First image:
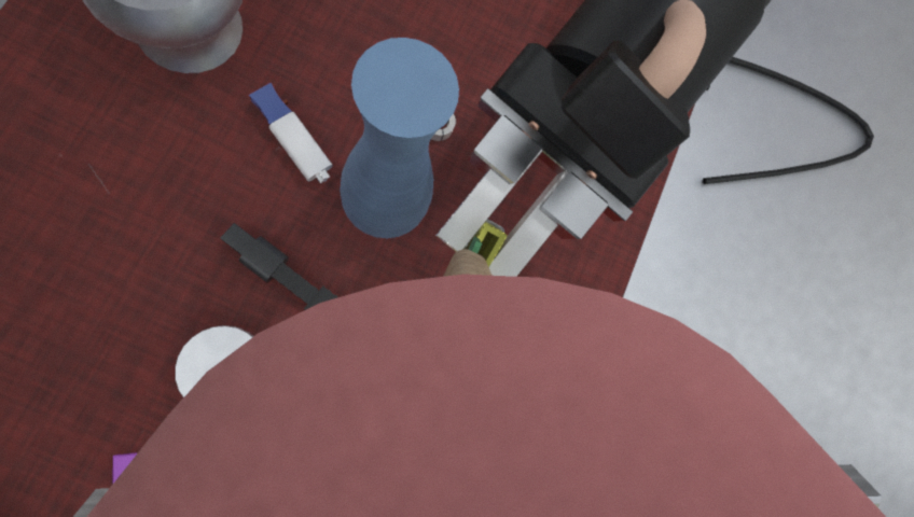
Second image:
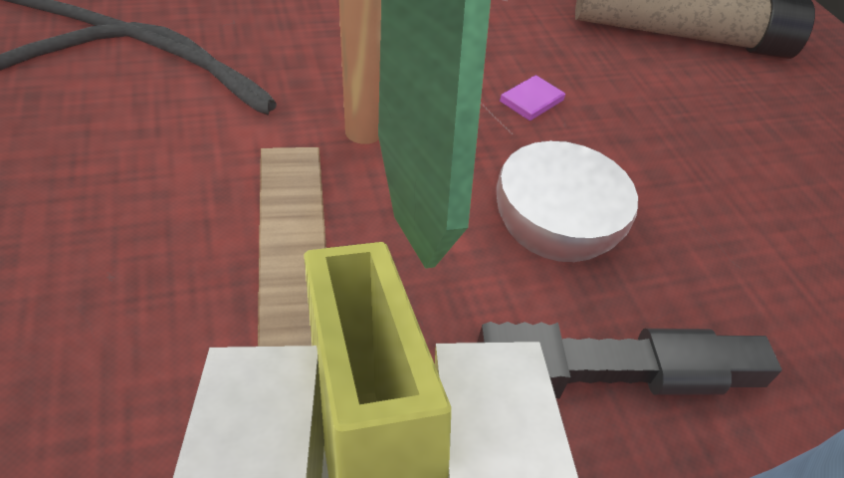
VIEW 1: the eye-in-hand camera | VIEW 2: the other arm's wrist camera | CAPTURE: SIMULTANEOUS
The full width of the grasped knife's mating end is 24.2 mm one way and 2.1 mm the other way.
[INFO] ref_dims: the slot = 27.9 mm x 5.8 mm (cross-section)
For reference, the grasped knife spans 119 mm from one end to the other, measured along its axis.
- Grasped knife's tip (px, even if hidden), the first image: [464, 262]
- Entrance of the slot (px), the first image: [477, 262]
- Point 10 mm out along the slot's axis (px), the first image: [479, 265]
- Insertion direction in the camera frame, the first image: [-0.03, -0.14, 0.99]
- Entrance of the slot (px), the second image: [365, 315]
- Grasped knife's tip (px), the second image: [413, 240]
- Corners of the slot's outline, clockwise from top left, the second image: [325, 256], [370, 251], [419, 394], [359, 404]
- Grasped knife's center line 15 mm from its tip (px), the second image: [420, 111]
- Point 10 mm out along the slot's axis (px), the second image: [362, 237]
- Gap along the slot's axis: 8 mm
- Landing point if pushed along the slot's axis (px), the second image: [413, 298]
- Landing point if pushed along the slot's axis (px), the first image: [463, 259]
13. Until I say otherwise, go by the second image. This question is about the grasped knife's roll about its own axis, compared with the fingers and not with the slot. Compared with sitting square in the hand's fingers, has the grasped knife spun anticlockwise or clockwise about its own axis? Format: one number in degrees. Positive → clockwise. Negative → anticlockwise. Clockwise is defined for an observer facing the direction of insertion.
27
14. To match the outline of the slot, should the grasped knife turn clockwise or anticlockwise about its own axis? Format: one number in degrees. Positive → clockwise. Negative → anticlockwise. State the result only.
4
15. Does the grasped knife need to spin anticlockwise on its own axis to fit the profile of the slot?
No
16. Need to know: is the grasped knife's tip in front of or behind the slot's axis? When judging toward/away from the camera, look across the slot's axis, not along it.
Behind
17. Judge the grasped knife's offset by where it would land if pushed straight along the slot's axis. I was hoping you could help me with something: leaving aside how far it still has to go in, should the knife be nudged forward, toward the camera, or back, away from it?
forward
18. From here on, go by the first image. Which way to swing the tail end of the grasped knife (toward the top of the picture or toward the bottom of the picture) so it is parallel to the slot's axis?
Down
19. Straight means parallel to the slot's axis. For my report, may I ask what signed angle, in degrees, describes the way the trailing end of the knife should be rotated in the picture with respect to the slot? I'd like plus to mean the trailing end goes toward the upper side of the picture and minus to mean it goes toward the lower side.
-2°
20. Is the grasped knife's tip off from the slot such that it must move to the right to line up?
Yes
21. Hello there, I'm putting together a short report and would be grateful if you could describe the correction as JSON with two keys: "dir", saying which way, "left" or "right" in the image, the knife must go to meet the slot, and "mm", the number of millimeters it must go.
{"dir": "right", "mm": 6}
